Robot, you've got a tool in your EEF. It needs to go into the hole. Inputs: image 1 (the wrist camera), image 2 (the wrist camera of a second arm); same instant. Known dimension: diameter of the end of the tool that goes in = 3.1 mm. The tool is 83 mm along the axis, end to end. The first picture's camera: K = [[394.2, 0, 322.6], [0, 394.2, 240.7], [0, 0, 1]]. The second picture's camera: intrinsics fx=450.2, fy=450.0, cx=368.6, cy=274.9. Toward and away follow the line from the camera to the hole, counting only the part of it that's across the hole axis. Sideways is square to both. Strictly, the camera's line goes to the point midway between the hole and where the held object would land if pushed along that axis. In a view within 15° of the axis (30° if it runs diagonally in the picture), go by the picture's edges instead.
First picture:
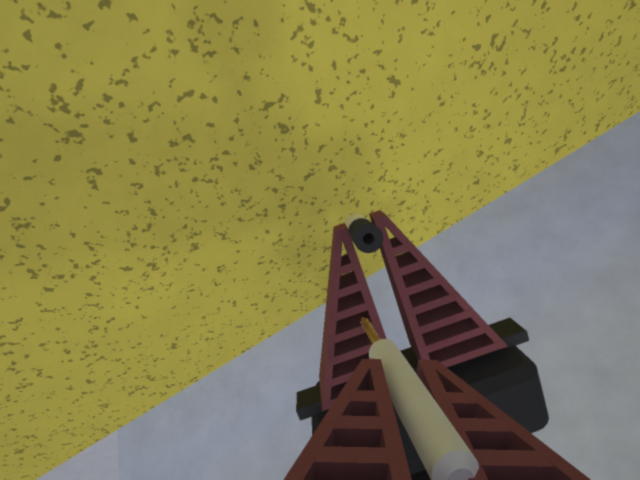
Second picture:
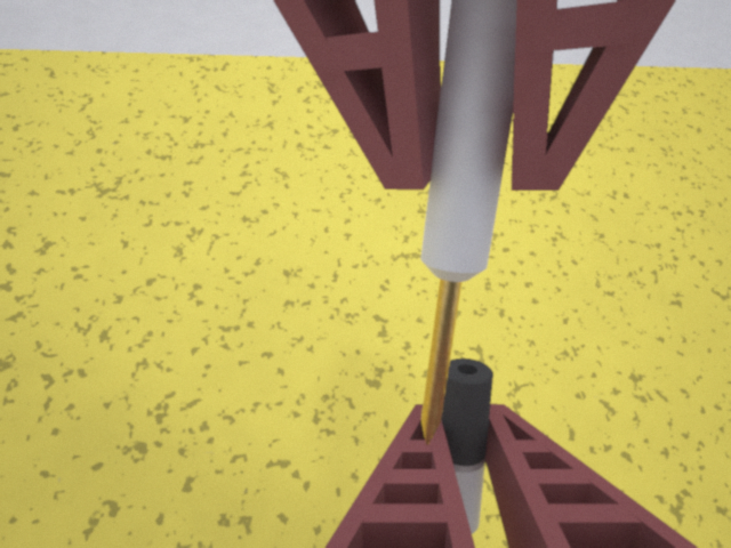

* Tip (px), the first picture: (362, 317)
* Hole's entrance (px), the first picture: (368, 238)
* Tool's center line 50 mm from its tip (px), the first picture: (402, 384)
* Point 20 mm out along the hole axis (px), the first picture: (377, 248)
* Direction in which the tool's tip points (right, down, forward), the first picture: [-0.12, -0.16, 0.98]
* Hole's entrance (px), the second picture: (467, 369)
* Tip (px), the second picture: (427, 444)
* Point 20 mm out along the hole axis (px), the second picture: (473, 284)
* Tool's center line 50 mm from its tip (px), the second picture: (474, 118)
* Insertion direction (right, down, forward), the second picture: [0.00, 0.95, 0.30]
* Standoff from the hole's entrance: 2 mm
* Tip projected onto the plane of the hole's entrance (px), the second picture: (426, 454)
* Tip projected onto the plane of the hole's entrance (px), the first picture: (361, 315)
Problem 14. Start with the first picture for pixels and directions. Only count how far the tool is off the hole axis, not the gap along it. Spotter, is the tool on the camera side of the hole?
No
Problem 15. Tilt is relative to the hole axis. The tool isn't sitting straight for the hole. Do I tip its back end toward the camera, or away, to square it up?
Toward
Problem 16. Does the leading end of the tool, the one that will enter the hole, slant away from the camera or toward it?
toward
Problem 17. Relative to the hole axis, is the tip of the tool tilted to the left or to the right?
Left
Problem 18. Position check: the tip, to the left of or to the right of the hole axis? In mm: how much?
Left, 17 mm
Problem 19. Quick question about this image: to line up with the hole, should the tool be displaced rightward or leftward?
It should be displaced rightward.
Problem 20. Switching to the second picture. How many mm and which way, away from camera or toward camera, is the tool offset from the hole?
30 mm toward the camera.
